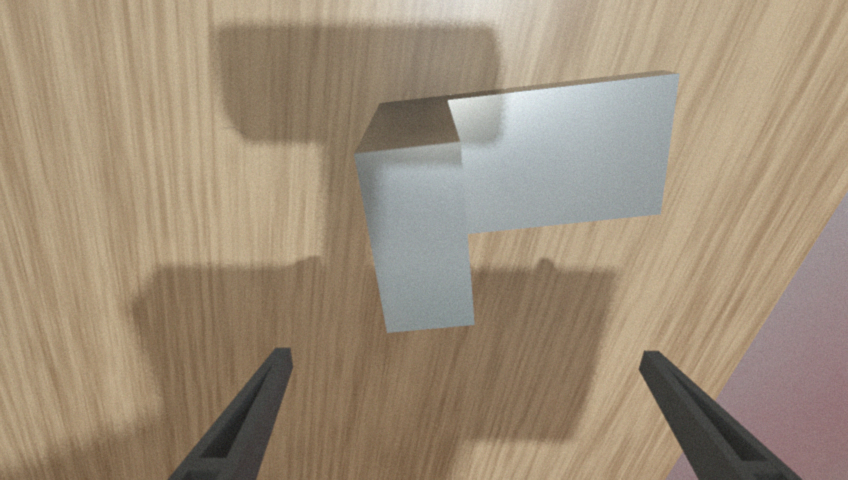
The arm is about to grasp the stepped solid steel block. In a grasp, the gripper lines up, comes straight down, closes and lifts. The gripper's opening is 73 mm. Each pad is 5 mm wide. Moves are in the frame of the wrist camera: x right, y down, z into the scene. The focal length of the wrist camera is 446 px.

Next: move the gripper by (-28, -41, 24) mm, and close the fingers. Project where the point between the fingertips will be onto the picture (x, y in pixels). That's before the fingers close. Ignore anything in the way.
(350, 176)

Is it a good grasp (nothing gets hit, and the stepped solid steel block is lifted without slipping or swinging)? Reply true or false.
true

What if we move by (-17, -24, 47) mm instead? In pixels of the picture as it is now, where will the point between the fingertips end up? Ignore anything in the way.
(399, 242)

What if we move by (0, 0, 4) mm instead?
(465, 353)

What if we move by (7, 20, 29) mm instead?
(483, 405)

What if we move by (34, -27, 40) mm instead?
(566, 233)

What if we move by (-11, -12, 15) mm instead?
(414, 292)

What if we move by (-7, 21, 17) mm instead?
(433, 424)

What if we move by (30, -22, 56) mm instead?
(539, 247)
